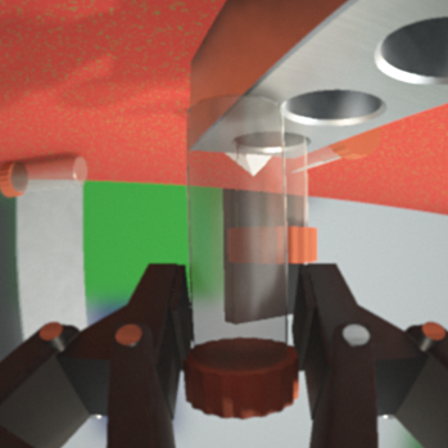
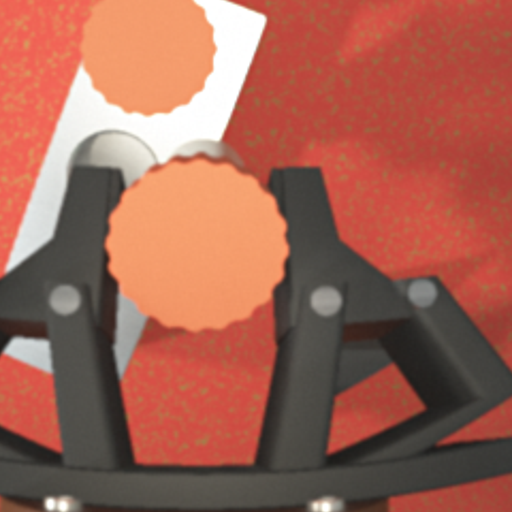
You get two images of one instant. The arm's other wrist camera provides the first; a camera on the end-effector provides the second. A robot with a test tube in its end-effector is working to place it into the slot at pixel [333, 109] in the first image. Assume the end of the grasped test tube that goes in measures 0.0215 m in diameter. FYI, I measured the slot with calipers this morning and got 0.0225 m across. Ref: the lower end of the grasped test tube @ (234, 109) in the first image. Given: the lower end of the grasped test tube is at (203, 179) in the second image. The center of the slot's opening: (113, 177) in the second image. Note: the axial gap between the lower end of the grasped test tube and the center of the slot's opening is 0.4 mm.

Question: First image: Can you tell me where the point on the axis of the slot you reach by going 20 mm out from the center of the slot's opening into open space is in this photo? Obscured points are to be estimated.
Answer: (337, 195)
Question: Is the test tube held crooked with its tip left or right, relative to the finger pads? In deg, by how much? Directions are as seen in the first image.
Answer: Left, 1°
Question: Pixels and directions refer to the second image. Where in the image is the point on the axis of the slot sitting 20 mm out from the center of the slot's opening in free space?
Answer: (100, 192)
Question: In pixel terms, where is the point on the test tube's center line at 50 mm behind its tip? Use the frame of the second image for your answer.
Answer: (199, 225)
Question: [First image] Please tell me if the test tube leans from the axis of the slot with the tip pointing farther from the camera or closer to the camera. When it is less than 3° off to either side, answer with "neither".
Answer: neither
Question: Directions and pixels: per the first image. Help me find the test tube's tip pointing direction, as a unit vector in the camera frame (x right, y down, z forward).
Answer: [-0.03, -1.00, -0.09]
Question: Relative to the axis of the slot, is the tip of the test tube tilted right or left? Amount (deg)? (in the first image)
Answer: Left, 1°
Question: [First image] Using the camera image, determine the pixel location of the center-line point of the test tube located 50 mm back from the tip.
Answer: (240, 331)
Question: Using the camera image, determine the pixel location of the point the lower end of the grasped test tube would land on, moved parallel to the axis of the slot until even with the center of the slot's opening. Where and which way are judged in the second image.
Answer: (203, 179)
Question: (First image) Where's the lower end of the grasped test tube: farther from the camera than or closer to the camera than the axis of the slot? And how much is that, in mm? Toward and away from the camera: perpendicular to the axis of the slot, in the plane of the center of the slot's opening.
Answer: Closer, 3 mm
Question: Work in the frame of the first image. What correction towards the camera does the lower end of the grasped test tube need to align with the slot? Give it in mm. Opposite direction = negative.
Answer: -3
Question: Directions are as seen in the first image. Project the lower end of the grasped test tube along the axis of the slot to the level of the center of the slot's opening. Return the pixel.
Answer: (234, 107)
